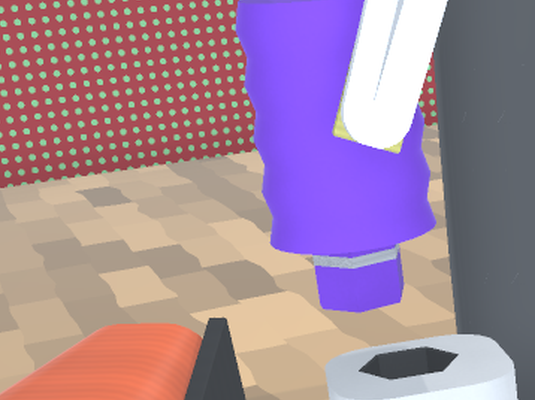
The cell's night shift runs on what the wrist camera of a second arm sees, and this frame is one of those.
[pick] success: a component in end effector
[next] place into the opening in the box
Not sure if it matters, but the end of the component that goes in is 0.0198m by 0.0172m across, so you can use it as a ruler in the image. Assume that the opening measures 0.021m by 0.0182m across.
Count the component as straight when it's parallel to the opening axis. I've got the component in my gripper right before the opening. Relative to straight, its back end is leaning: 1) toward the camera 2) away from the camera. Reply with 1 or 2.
1
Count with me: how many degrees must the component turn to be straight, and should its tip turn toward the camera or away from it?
2 degrees, toward the camera.
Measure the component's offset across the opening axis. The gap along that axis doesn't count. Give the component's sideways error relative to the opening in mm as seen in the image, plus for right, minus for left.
-8 mm
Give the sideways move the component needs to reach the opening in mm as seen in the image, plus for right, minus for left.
+8 mm
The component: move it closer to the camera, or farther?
Closer
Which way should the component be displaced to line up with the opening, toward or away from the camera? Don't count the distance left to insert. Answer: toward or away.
toward
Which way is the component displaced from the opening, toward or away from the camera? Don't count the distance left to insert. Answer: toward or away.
away
